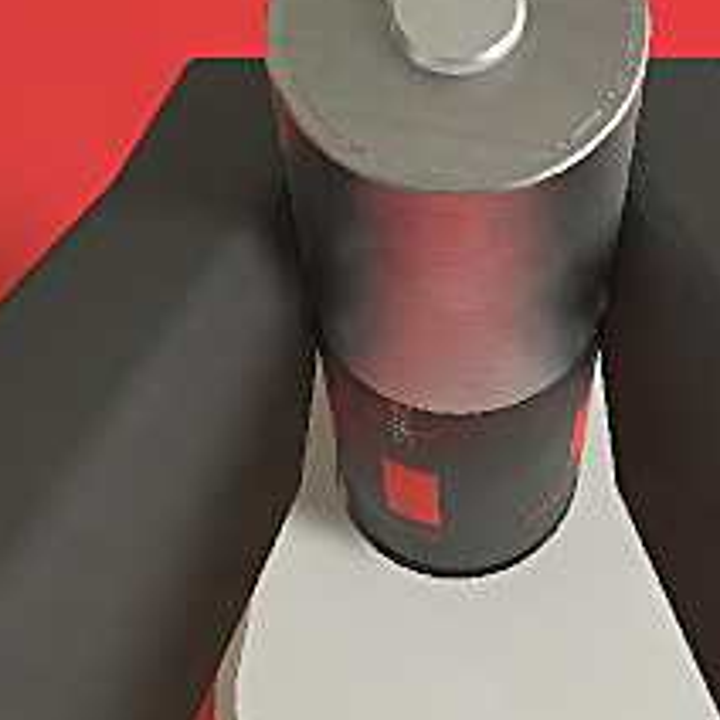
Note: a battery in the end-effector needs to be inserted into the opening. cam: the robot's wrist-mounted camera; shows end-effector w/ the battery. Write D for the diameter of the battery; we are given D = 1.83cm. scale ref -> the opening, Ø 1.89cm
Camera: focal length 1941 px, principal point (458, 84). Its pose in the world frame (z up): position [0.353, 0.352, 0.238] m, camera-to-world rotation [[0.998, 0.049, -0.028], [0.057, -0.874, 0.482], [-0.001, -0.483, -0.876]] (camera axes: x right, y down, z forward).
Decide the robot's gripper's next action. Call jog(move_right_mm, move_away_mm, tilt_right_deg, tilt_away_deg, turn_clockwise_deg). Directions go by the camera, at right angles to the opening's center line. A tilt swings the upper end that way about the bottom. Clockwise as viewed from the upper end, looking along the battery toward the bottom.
jog(-0.2, 0.0, 0, 0, 0)
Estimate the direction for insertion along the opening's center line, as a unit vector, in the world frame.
[0.00, 0.00, -1.00]
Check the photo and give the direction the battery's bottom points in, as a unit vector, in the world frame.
[0.00, 0.00, -1.00]
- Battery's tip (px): (459, 451)
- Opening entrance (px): (457, 456)
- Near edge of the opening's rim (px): (457, 579)
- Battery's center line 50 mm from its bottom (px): (457, 160)
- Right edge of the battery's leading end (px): (579, 451)
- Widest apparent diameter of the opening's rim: 245 px
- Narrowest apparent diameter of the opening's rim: 236 px
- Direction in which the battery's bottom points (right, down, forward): [0.00, 0.48, 0.88]
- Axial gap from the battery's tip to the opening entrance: 1.2 mm
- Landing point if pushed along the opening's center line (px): (459, 456)
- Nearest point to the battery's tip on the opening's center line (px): (456, 451)
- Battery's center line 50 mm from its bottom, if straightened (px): (459, 157)
